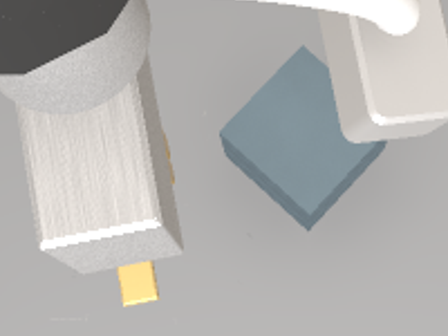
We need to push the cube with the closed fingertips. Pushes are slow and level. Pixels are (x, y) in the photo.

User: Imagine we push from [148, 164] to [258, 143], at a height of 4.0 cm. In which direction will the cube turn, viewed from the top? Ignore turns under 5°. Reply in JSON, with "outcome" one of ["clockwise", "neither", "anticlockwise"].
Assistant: {"outcome": "clockwise"}
